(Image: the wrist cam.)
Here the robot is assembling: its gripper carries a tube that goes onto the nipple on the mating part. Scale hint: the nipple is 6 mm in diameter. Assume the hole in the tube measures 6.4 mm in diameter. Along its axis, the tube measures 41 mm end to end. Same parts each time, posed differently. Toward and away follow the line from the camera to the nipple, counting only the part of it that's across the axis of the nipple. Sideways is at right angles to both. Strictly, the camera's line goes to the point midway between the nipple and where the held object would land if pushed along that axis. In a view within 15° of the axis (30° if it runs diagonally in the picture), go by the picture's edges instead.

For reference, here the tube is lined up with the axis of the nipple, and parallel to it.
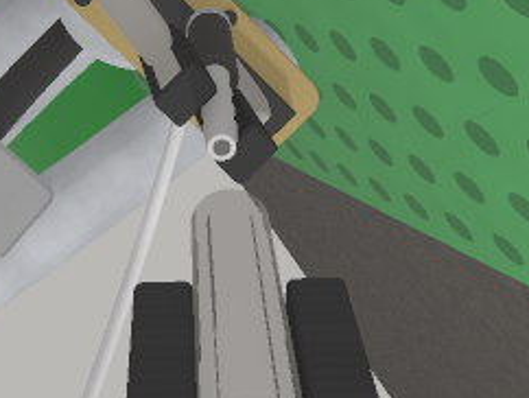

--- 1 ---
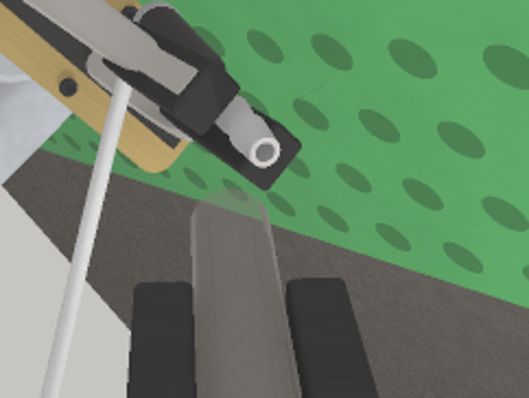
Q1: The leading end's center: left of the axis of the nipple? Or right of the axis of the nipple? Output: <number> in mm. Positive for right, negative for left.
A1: -10

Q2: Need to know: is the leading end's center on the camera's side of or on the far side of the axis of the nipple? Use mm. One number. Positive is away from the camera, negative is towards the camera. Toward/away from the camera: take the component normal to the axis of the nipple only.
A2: 2
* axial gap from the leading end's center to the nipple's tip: 5 mm

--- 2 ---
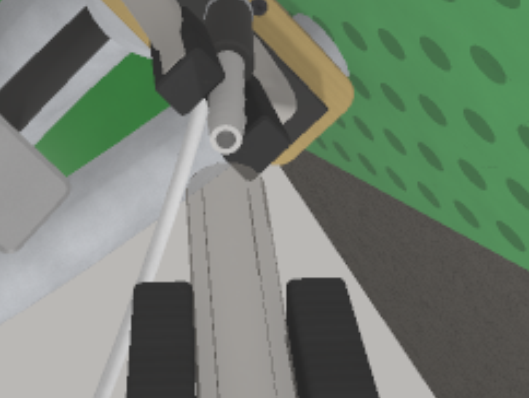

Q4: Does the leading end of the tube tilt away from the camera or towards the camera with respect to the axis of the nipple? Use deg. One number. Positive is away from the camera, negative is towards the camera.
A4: -16

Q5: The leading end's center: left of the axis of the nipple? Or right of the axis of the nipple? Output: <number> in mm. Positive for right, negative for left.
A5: 0

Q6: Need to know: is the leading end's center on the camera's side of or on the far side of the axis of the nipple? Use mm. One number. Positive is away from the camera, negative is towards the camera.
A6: 2
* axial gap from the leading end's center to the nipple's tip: 12 mm

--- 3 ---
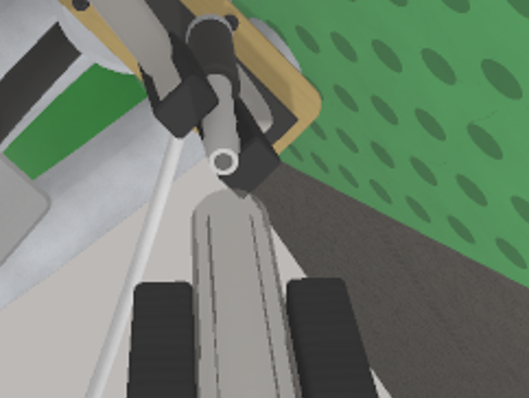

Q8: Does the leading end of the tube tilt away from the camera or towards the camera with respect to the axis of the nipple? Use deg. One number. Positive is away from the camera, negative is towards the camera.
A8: 0

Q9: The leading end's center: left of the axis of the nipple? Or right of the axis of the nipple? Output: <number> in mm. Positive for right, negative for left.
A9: 0

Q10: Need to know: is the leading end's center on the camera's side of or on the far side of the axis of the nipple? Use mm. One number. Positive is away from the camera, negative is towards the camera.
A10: 0
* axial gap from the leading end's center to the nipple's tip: 18 mm

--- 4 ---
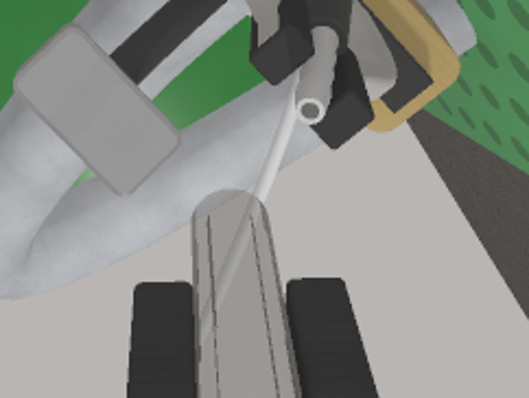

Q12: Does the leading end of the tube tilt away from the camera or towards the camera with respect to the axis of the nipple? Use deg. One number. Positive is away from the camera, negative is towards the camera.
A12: 5

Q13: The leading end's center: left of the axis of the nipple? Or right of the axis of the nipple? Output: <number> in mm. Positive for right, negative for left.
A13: -8

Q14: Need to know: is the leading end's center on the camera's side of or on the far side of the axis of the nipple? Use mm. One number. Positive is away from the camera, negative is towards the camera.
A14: 7
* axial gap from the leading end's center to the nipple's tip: 26 mm

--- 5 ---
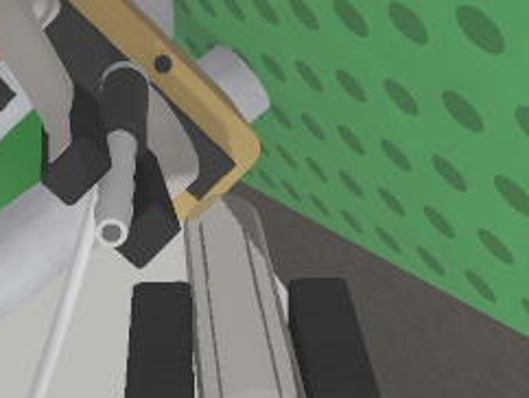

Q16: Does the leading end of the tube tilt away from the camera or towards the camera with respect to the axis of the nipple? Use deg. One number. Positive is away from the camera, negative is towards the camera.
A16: 1

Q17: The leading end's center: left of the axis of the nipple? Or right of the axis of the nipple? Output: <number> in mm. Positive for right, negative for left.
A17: 16

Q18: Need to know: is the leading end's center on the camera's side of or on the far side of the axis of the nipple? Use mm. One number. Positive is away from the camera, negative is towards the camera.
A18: -4
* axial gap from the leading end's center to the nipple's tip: 5 mm

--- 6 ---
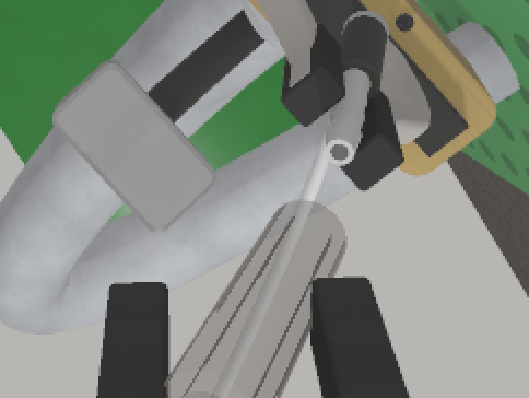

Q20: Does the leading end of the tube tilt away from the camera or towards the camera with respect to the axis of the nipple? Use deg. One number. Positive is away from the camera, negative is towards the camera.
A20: 4

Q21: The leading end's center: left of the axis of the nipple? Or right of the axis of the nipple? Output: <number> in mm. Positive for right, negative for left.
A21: -2

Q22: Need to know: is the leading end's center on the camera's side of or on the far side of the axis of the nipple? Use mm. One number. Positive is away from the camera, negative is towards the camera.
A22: 0
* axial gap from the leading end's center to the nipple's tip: 27 mm

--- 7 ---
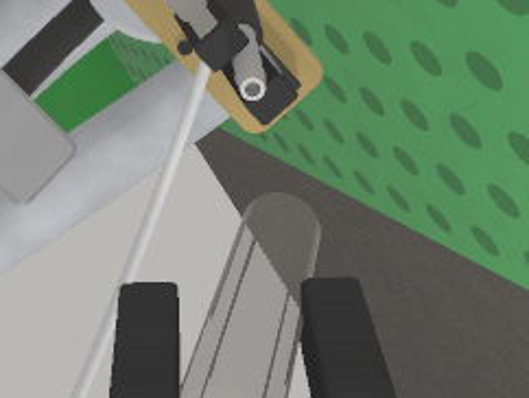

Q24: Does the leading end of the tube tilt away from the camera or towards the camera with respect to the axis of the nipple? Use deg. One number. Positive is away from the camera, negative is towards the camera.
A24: 4

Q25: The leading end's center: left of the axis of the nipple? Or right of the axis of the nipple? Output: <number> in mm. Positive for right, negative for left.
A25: 0

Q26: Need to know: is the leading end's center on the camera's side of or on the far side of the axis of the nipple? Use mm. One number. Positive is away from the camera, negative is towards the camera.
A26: 0
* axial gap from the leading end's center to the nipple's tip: 49 mm
